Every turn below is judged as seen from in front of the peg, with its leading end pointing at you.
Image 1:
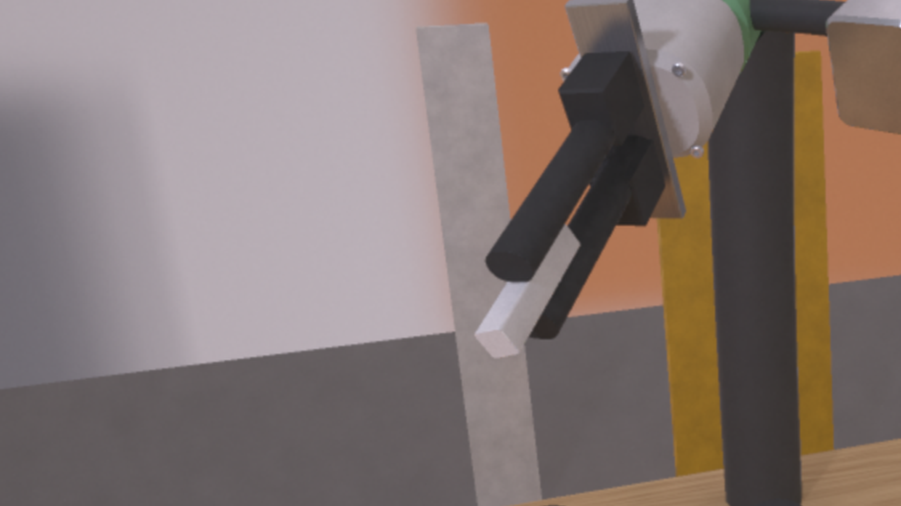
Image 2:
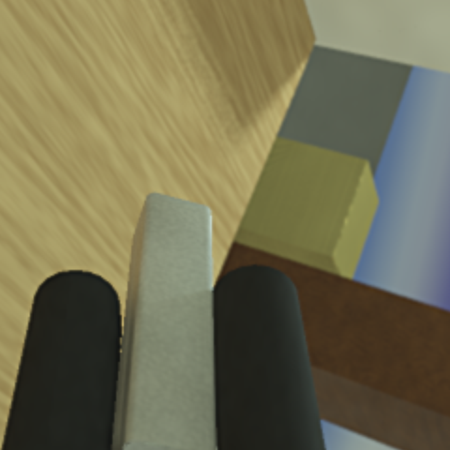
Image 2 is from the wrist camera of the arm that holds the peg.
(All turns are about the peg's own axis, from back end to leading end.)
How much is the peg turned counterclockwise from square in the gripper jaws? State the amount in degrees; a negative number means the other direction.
+18
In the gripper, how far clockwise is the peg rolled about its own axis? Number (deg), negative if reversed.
-18
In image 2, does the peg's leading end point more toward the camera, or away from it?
Away
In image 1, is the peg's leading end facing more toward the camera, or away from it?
Toward
